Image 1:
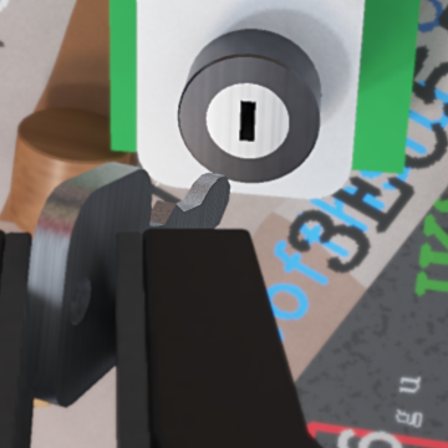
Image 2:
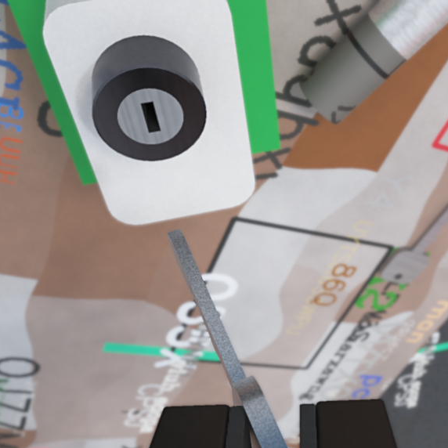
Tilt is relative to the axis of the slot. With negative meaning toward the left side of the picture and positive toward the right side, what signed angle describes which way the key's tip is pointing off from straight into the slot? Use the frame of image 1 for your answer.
+14°
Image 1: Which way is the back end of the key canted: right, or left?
It's canted left.
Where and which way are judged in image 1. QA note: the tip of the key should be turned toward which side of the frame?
Left
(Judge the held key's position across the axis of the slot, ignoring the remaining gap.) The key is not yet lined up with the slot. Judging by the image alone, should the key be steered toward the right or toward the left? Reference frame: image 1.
Toward the right
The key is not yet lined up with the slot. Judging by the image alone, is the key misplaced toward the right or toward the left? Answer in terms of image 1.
Toward the left
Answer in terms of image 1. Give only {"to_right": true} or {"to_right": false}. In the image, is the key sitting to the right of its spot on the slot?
{"to_right": false}
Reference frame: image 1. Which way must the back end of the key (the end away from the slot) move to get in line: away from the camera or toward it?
Away from the camera
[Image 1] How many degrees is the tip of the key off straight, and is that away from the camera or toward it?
14°, away from the camera
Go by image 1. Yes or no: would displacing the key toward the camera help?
No
